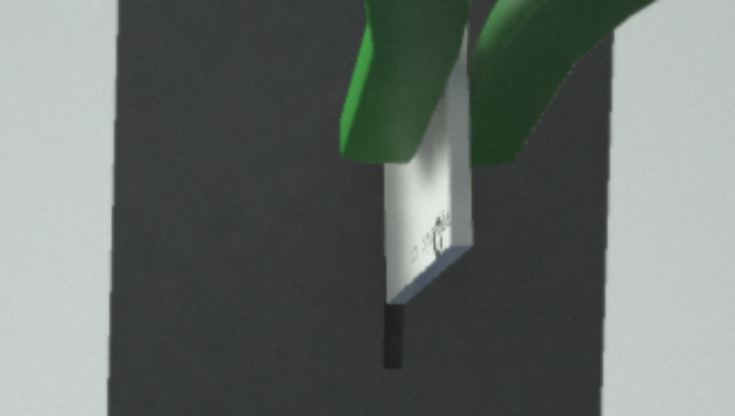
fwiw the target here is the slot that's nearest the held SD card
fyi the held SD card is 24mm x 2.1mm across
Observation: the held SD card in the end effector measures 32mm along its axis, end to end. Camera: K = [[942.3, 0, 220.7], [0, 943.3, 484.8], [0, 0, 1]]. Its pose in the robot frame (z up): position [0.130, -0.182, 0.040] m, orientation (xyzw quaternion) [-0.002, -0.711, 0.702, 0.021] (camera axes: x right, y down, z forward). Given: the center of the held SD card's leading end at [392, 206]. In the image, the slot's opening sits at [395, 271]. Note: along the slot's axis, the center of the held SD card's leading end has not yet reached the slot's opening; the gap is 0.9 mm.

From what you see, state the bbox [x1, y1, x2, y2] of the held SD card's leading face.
[382, 108, 403, 305]
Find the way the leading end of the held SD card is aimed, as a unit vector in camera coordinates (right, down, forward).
[0.00, -0.03, 1.00]
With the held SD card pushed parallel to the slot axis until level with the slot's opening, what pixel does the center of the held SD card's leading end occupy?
[391, 208]
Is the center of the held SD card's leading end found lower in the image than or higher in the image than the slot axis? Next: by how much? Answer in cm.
higher, 0.8 cm
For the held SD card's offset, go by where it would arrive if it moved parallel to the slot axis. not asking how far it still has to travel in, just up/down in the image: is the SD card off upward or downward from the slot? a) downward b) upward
b
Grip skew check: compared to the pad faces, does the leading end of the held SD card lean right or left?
right
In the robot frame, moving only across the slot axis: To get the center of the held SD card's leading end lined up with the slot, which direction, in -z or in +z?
-z
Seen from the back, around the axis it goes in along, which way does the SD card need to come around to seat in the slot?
Clockwise
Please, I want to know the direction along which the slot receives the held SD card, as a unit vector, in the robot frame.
[0.00, -1.00, 0.00]
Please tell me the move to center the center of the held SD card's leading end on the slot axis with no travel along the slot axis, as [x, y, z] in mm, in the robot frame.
[-0.7, 0.0, -7.7]
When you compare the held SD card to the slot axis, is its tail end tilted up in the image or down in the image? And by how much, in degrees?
down, 1°
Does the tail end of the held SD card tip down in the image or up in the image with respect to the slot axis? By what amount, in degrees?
down, 1°
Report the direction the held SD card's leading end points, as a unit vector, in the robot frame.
[-0.03, -1.00, 0.01]
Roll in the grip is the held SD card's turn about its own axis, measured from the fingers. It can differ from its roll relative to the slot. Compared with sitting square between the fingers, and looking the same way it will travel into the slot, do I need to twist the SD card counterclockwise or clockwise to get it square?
clockwise
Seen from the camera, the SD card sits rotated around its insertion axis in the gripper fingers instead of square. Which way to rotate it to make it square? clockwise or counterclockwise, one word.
clockwise
